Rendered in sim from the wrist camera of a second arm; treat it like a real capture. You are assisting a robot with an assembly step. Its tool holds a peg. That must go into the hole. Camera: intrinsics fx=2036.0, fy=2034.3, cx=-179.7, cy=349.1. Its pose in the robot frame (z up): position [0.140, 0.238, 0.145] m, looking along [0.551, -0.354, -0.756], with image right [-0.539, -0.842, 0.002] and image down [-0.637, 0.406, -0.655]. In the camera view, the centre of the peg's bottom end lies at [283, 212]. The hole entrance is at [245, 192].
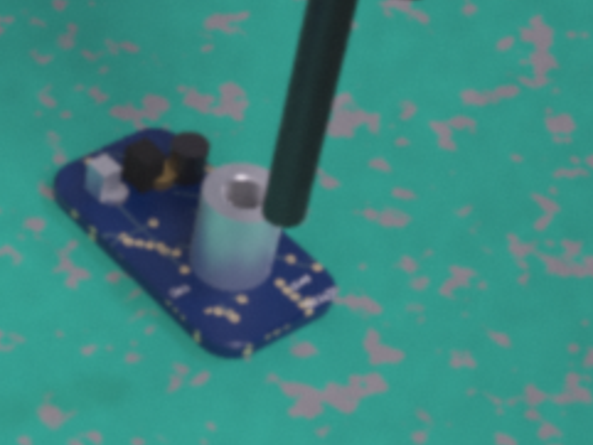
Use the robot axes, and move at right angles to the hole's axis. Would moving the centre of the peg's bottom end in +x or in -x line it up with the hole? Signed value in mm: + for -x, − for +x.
-17
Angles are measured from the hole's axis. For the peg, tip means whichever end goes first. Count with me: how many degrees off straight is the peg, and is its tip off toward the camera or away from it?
2 degrees, away from the camera.
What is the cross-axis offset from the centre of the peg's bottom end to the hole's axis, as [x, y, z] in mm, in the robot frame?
[17.2, -10.3, 0.0]
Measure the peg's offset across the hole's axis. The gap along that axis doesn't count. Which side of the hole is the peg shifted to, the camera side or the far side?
The camera side, 19 mm.
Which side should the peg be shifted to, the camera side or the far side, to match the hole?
The far side, 19 mm.
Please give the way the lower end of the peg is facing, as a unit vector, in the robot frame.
[0.02, -0.04, -1.00]
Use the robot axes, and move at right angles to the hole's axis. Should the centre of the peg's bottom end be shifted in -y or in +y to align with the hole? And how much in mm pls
-y, 10 mm
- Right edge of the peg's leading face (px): [305, 216]
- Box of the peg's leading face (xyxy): [261, 195, 306, 228]
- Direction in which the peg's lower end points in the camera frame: [0.02, 0.63, 0.78]
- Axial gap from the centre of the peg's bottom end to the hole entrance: 16 mm
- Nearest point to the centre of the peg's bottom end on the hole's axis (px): [260, 122]
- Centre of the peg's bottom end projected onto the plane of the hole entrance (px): [266, 281]
